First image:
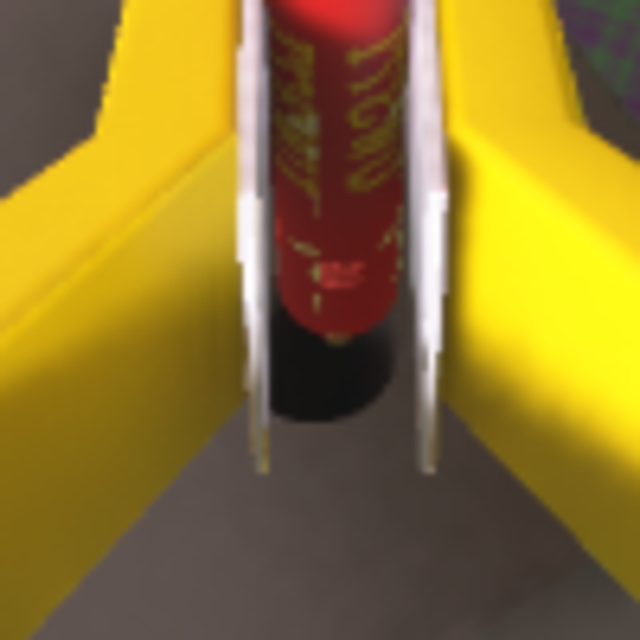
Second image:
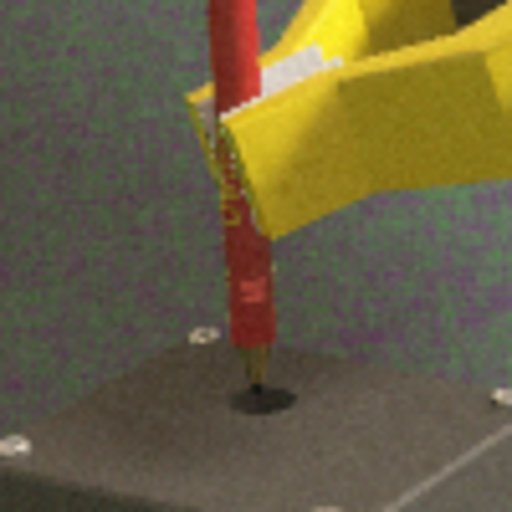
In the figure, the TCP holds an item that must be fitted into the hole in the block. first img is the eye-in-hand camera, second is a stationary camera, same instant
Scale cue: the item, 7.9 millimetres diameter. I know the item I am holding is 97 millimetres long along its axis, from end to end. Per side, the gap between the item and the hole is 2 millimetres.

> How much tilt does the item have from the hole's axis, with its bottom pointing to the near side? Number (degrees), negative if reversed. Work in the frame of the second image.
0.0

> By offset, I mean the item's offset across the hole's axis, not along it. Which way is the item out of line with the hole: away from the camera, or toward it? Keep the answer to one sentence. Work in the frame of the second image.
It is out of line away from the camera.

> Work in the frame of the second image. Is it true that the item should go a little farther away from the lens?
No

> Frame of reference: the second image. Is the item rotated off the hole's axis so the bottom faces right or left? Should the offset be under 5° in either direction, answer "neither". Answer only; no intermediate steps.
neither

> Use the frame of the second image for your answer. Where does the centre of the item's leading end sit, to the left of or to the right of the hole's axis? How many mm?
1 mm left

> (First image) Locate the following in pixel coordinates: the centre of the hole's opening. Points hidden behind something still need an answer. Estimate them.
(314, 343)

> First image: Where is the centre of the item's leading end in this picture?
(338, 342)

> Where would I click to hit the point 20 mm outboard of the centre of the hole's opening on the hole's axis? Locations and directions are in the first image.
(311, 221)

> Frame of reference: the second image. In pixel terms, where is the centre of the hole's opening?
(261, 400)

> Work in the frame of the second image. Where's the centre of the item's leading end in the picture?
(257, 396)

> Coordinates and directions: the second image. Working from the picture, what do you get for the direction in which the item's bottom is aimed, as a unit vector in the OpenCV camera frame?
[0.05, 0.92, 0.38]

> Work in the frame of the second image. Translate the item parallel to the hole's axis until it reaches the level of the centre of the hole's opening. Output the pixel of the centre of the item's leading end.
(257, 397)

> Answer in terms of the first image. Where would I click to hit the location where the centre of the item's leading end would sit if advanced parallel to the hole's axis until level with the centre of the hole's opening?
(338, 343)
